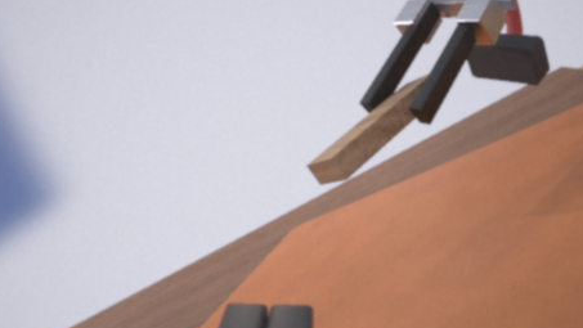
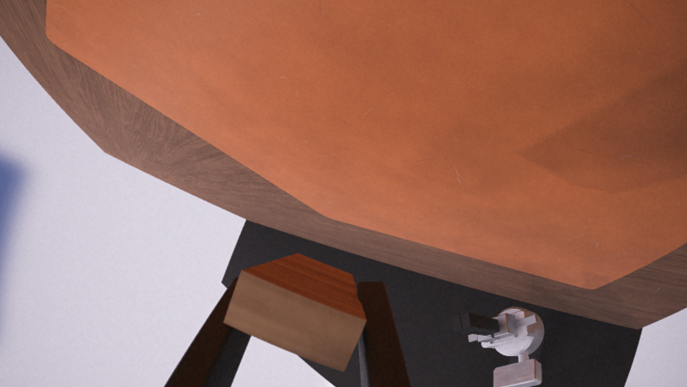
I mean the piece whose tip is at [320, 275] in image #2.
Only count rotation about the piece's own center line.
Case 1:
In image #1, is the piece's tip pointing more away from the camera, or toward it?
toward
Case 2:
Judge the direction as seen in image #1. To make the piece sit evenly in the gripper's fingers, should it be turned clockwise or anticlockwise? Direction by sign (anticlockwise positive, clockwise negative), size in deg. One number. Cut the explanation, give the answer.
-20
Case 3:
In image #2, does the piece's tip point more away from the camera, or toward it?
away
